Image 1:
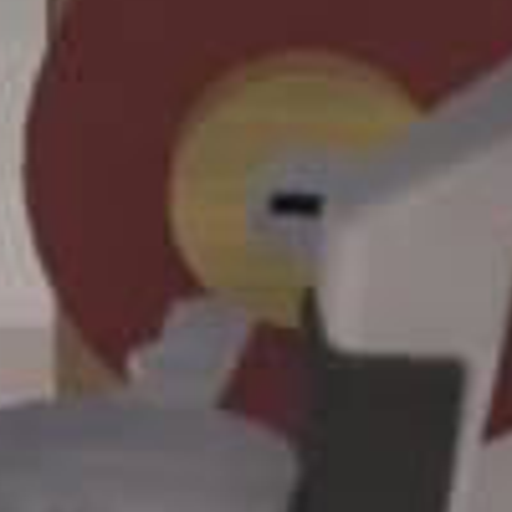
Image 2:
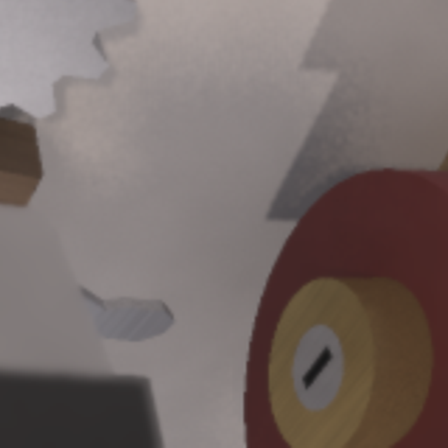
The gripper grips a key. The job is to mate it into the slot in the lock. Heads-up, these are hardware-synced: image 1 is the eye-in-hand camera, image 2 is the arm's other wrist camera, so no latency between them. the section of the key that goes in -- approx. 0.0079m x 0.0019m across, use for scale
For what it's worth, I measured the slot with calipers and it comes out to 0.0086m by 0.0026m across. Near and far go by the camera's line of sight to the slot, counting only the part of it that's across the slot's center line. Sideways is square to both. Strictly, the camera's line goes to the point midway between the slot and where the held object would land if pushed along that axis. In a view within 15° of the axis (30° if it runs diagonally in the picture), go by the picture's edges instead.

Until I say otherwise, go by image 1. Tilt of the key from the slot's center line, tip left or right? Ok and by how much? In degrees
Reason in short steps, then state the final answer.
Tip at (213, 307)
30 mm back along its center line: (139, 431)
If it were straight, that would be at (213, 459)
The difference has a component of 70.7 px left
At about 13.86 px/mm, that's 70.7 / 13.86 = 5.1 mm
Its rear end leans asin(5.1 / 30) = 10° that way, so its tip points right
Answer: 10 degrees right

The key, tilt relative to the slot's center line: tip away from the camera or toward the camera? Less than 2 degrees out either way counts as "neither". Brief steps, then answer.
Tip at (213, 307)
30 mm back along its center line: (139, 431)
If it were straight, that would be at (213, 459)
The difference has a component of 30.6 px toward the camera
At about 12.17 px/mm, that's 30.6 / 12.17 = 2.5 mm
Its rear end leans asin(2.5 / 30) = 5° that way, so its tip points away from the camera
Answer: away
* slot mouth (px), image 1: (311, 205)
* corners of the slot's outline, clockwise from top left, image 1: (270, 191), (354, 195), (352, 219), (269, 214)
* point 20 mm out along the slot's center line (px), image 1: (322, 270)
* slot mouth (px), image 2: (317, 367)
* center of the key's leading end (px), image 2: (168, 322)
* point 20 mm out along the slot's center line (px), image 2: (201, 370)
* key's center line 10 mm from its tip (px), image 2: (105, 313)
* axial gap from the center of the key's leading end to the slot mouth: 29.2 mm
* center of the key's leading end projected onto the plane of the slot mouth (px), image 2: (347, 322)
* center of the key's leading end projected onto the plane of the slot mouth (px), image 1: (213, 207)
